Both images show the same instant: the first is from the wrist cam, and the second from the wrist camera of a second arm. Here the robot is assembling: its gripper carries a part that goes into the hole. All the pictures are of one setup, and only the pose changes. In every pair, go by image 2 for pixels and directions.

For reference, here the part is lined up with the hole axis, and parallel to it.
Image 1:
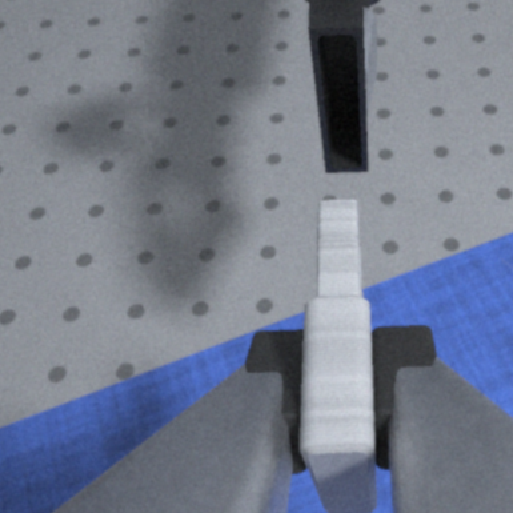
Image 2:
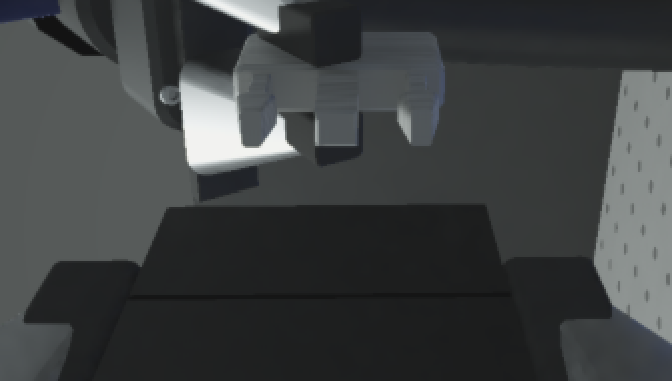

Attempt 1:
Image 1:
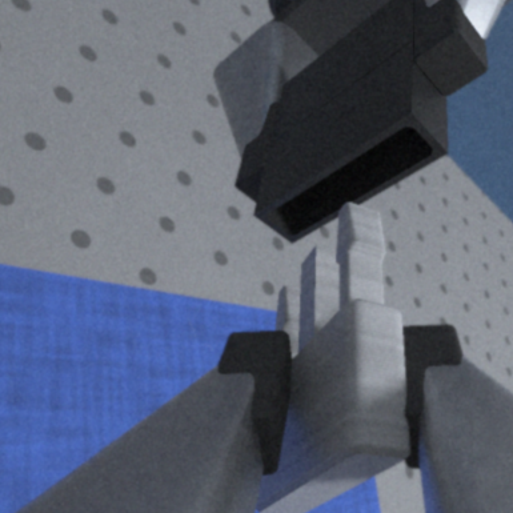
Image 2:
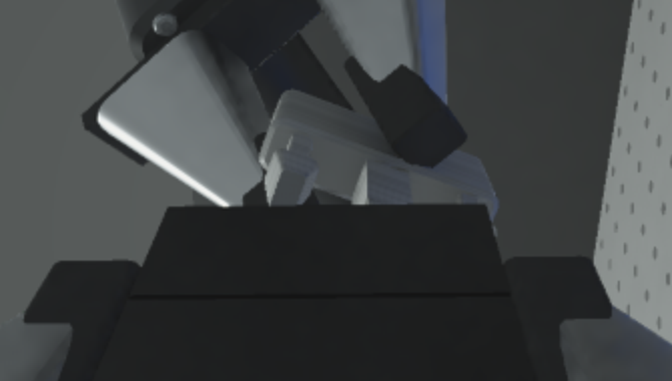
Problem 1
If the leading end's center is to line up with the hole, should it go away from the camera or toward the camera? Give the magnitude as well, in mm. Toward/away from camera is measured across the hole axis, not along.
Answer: Toward, 3 mm

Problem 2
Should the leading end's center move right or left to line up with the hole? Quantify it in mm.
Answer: Left, 7 mm
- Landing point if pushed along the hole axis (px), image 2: (384, 266)
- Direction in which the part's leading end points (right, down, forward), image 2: [0.00, 0.35, -0.94]

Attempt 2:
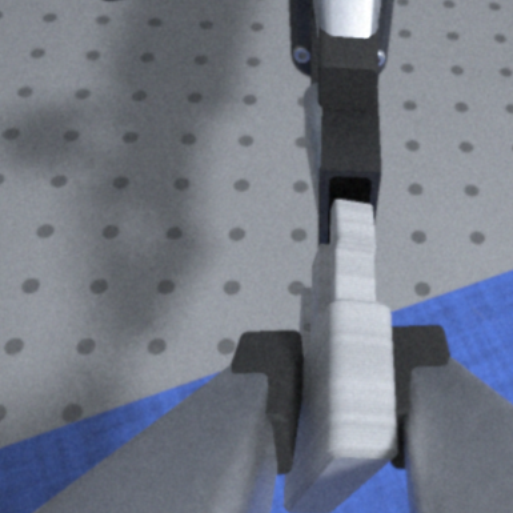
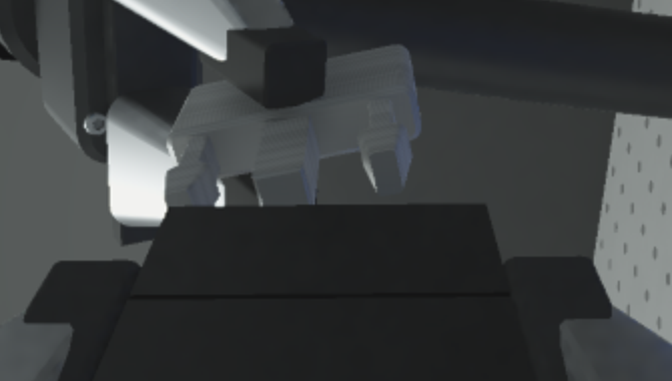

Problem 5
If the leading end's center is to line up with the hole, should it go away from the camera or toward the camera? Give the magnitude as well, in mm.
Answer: Away, 2 mm

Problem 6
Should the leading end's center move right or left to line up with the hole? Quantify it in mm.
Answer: Right, 7 mm
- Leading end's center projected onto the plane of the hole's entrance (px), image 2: (277, 222)
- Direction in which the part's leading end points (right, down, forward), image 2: [0.00, 0.46, -0.89]

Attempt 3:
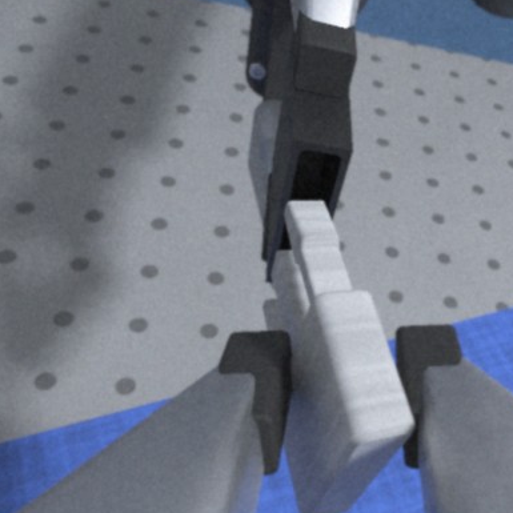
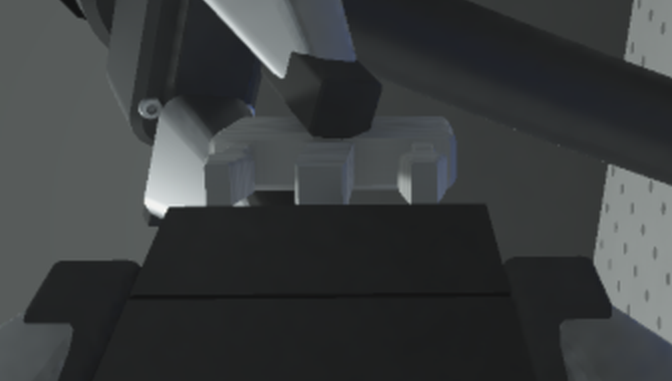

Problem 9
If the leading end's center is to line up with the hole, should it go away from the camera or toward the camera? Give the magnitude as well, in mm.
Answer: Away, 3 mm

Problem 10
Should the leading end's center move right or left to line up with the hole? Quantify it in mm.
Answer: Right, 2 mm
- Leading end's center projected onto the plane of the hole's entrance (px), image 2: (316, 223)
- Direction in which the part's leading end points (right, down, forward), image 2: [-0.05, 0.23, -0.97]

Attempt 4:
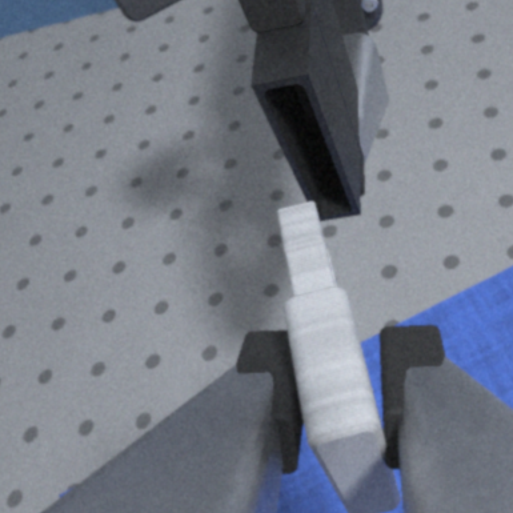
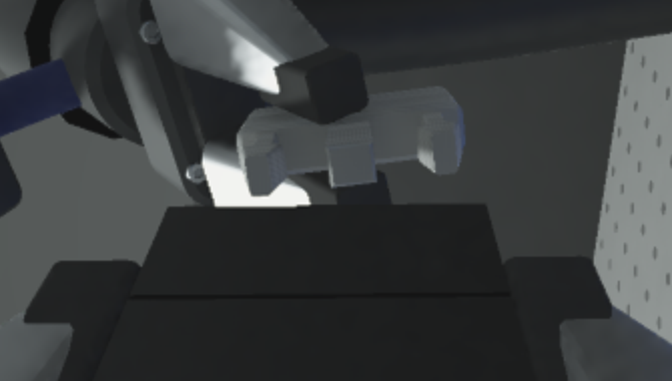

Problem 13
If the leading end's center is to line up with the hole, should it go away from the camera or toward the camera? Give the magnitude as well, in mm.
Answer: 0 mm

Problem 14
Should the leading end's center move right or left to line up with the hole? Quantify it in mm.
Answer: Left, 3 mm
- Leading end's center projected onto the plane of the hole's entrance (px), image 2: (349, 241)
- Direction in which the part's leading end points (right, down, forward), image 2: [0.01, 0.27, -0.96]

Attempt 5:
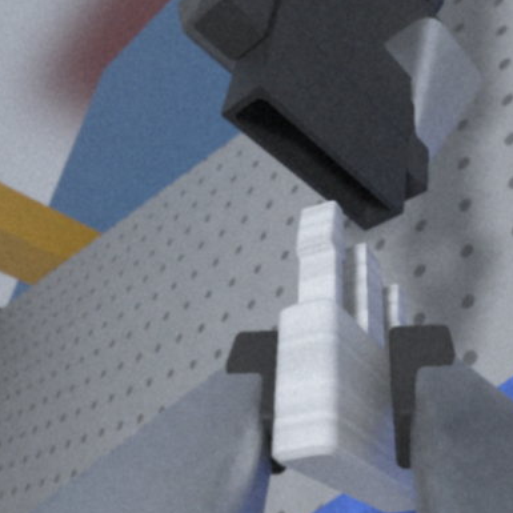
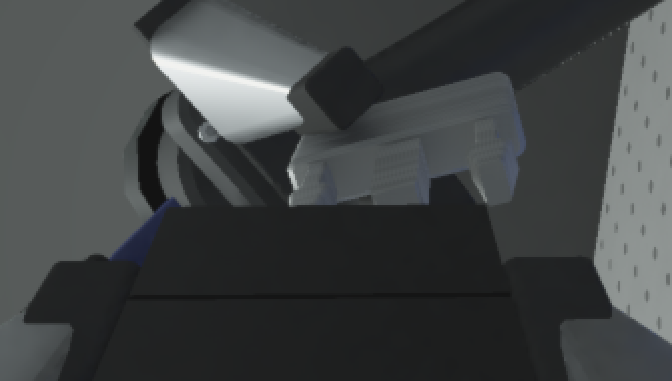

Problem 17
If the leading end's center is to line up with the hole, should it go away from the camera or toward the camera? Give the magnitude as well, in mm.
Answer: Toward, 3 mm

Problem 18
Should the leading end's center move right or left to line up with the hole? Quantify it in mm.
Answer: Left, 10 mm
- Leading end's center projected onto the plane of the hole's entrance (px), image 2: (403, 262)
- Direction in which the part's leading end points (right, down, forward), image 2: [-0.08, 0.41, -0.91]
